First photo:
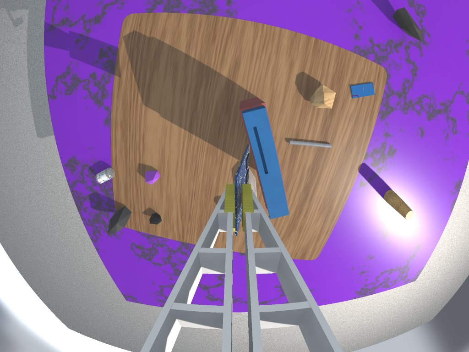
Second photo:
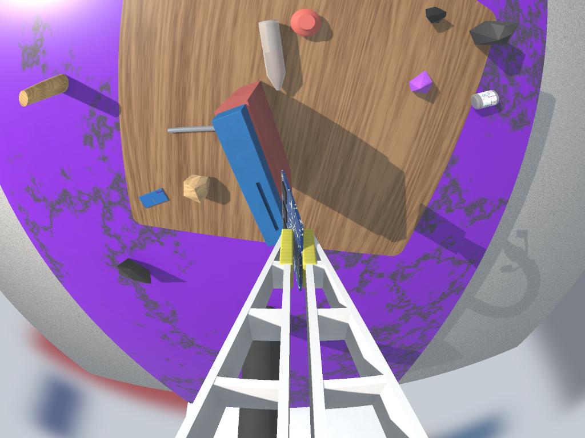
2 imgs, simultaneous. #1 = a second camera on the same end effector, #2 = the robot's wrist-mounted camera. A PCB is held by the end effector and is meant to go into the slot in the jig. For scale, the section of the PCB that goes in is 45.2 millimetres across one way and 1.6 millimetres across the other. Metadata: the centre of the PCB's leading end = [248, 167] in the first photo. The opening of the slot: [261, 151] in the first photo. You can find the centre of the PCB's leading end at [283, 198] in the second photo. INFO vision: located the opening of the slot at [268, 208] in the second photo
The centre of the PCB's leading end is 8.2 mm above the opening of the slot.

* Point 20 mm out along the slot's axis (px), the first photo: [262, 158]
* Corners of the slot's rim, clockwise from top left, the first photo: [253, 127], [256, 126], [268, 173], [265, 174]
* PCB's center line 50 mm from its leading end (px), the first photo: [239, 196]
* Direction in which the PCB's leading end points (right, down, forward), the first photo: [0.17, -0.43, 0.89]
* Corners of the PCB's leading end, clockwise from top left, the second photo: [281, 170], [283, 169], [284, 224], [282, 224]
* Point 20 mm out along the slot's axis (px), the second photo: [267, 224]
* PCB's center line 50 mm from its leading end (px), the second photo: [295, 244]
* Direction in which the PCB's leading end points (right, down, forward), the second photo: [-0.17, -0.56, 0.81]
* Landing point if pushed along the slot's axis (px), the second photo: [283, 192]
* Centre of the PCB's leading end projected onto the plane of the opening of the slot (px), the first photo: [248, 164]

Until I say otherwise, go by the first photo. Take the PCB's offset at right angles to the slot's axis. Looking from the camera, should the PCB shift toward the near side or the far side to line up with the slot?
Near side

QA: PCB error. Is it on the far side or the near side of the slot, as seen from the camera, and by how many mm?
Far side, 11.0 mm

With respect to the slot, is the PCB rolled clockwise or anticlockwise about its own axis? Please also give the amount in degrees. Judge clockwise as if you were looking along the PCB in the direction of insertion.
Clockwise, 16 degrees

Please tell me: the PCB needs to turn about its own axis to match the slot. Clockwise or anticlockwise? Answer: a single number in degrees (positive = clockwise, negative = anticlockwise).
-16

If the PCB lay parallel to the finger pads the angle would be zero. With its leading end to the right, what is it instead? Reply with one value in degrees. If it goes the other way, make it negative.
+10

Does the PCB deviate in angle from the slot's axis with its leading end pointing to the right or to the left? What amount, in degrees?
Right, 8 degrees

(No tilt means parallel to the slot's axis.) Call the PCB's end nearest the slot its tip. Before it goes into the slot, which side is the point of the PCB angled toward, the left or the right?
It's angled toward the right.

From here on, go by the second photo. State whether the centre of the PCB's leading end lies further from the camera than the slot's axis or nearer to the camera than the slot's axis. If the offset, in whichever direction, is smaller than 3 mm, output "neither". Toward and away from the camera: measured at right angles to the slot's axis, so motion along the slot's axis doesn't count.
Nearer

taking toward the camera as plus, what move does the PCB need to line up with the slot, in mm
-14.1 mm
